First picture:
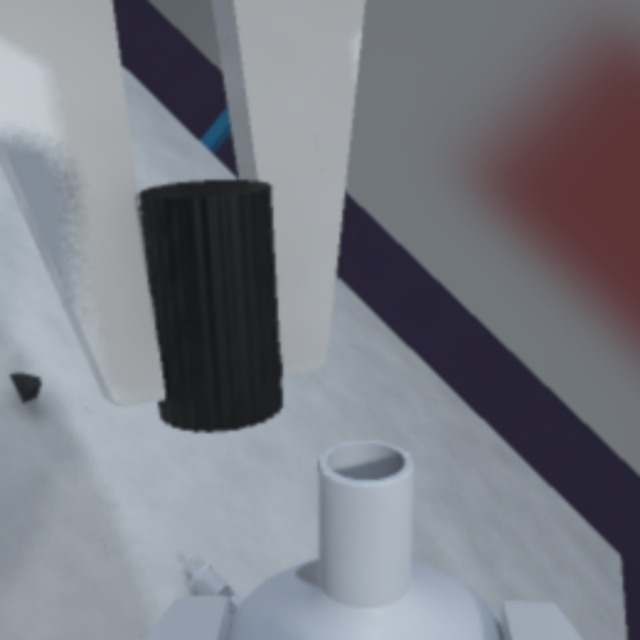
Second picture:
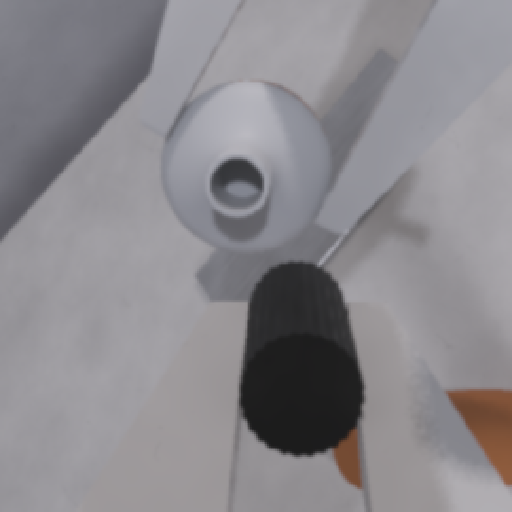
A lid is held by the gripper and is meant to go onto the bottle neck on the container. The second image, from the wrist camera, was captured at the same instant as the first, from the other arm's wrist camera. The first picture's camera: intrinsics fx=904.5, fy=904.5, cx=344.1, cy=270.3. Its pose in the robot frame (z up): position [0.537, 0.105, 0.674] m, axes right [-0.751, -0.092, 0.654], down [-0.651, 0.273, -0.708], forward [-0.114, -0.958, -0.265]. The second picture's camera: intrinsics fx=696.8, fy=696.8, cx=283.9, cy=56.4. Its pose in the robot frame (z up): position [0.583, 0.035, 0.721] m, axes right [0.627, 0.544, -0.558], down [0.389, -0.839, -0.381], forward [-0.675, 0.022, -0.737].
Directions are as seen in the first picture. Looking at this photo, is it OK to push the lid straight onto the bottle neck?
No. Tilt the lid's back end 3° to the near side, pivoting on its leading end. Move the lid 16.6 mm right and 13.7 mm to the near side. Then push it straight on.
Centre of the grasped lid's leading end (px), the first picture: (221, 408)
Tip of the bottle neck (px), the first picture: (365, 460)
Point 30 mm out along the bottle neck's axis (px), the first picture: (367, 192)
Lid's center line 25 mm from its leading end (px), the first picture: (207, 207)
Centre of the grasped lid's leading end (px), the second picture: (297, 307)
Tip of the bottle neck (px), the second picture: (237, 185)
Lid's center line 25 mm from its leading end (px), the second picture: (301, 385)
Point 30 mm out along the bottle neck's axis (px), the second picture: (217, 223)
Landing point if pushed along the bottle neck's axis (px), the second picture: (297, 306)
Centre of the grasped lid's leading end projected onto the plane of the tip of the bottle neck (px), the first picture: (221, 412)
